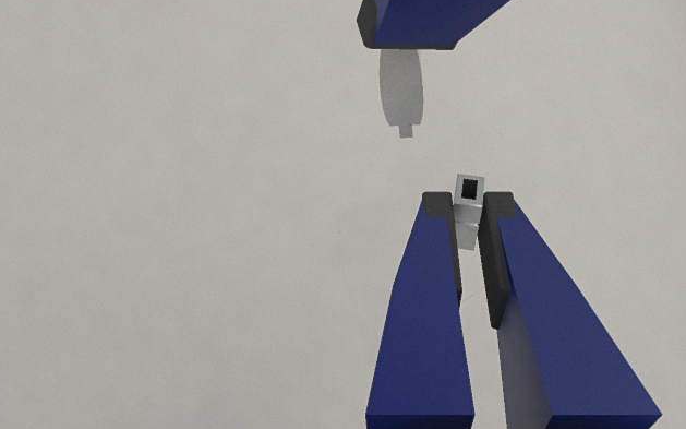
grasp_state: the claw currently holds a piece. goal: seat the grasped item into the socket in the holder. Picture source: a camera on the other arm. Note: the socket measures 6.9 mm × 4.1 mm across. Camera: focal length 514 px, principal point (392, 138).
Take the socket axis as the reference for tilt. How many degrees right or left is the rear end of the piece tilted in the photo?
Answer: 3° left.
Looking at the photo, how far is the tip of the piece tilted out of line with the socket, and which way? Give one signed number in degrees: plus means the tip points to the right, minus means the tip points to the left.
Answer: 3°
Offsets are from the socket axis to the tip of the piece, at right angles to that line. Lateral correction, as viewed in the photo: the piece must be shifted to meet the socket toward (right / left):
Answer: Right
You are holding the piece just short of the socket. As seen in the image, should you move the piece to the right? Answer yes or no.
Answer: Yes
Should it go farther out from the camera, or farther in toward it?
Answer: Farther in toward the camera, 2.5 mm.
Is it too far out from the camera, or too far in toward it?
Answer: Too far out from the camera, 2.5 mm.
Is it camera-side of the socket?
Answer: No.
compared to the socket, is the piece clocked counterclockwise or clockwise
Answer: counterclockwise
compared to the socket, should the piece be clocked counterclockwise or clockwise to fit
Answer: clockwise
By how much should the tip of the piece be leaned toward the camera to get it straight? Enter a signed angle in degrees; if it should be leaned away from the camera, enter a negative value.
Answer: 2°
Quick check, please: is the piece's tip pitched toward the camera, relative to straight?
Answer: No
